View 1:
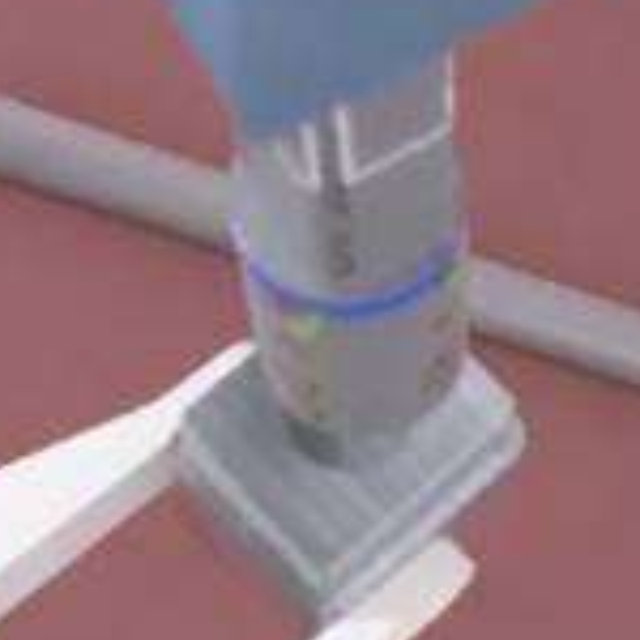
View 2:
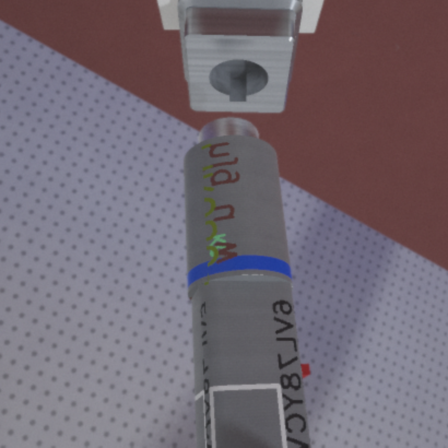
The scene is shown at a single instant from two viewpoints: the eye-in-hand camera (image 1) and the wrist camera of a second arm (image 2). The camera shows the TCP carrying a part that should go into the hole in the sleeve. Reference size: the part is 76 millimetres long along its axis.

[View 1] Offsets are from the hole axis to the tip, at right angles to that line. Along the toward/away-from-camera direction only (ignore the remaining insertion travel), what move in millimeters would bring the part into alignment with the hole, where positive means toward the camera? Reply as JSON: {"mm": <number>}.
{"mm": -1.2}
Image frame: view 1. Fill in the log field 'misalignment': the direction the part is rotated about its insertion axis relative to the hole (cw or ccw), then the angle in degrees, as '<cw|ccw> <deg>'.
cw 14
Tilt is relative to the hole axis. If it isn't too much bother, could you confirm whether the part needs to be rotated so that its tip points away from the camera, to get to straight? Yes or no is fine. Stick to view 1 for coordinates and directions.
Yes
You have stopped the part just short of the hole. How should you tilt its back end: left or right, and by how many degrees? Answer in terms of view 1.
Right, 5°
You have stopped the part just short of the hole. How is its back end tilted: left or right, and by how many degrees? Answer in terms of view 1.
Left, 5°
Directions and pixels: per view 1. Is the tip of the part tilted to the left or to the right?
The tip is tilted to the right.
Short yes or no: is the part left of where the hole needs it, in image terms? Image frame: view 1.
No
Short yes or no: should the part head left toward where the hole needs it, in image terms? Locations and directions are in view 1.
Yes
